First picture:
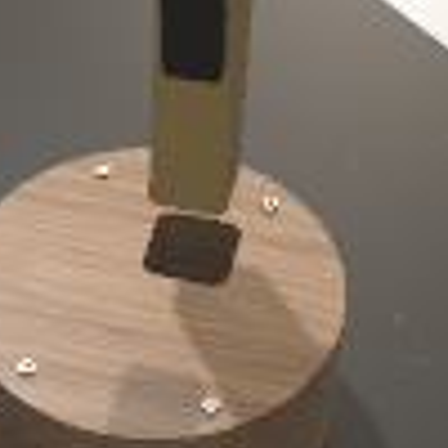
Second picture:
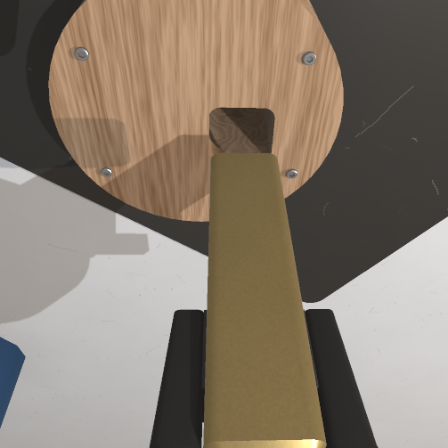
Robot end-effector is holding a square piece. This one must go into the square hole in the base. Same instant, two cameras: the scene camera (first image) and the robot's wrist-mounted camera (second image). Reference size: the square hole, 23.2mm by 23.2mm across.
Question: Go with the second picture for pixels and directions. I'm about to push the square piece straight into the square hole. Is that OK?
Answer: Yes. It's lined up and straight, so slide it straight in.

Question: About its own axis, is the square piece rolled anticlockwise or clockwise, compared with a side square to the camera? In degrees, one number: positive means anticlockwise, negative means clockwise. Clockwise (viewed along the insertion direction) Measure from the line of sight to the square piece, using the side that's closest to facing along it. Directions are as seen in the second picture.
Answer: -5

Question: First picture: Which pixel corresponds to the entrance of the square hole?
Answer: (192, 248)

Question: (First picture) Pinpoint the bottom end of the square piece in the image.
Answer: (194, 185)

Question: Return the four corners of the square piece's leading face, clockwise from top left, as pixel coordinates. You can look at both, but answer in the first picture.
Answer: (168, 155), (236, 168), (220, 217), (151, 203)

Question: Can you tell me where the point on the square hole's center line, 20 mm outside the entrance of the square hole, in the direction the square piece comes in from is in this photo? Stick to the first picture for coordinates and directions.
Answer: (195, 195)

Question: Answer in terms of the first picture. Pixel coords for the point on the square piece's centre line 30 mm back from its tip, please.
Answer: (199, 100)

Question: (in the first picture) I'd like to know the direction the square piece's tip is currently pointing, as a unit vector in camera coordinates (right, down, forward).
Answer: [-0.08, 0.72, 0.69]

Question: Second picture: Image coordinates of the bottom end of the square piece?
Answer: (243, 177)

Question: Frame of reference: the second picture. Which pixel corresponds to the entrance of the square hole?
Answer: (240, 136)

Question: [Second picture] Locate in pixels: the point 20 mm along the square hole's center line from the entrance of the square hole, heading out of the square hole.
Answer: (243, 170)

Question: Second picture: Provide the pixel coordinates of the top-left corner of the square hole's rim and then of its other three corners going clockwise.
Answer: (208, 107), (276, 108), (270, 162), (208, 161)

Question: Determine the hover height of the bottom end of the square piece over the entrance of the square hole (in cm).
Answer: 2.37 cm

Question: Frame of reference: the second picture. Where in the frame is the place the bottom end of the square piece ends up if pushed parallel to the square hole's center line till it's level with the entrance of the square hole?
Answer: (240, 135)

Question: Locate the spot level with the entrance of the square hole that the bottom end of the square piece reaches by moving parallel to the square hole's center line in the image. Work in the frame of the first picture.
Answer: (190, 248)
